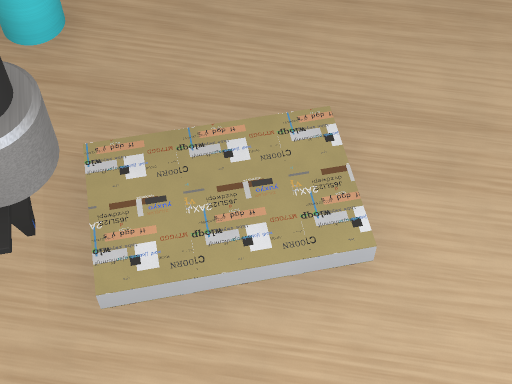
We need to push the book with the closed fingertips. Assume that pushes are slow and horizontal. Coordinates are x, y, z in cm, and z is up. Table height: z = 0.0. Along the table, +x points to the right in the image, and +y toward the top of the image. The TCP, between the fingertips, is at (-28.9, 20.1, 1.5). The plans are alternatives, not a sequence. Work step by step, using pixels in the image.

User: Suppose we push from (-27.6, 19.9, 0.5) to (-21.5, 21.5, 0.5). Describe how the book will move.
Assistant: Center of mass: (223, 200)
Path: (51, 239) to (138, 220)
Looking along the push, its line passes 0.3 cm left of the center of mass.
That leaves almost no lever to turn it.
Answer: It slides along with almost no turn.

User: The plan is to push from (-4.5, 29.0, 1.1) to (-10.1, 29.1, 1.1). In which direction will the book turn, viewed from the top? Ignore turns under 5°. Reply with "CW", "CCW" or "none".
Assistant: Center of mass: (223, 200)
Path: (361, 135) to (289, 134)
Looking along the push, its line passes 6.4 cm right of the center of mass.
Pushing on the right turns it counterclockwise.
Answer: CCW

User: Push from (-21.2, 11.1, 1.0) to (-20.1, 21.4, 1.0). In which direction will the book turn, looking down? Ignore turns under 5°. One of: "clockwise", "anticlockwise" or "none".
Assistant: Center of mass: (223, 200)
Path: (127, 350) to (155, 216)
Looking along the push, its line passes 4.7 cm left of the center of mass.
Pushing on the left turns it clockwise.
Answer: clockwise

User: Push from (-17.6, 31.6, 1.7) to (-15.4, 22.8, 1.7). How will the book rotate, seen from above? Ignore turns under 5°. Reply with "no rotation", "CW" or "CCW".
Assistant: Center of mass: (223, 200)
Path: (195, 105) to (219, 195)
Looking along the push, its line passes 0.2 cm right of the center of mass.
That leaves almost no lever to turn it.
Answer: no rotation
